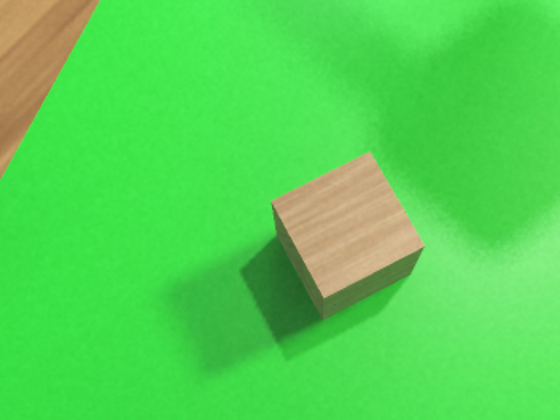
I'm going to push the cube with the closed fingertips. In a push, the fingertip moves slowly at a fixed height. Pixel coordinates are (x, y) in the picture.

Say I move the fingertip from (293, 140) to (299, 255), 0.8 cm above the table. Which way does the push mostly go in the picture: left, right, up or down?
down

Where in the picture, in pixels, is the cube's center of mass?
(345, 239)

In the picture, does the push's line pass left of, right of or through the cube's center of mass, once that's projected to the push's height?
Left of it

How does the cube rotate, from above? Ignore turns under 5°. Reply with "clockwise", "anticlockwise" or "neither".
anticlockwise
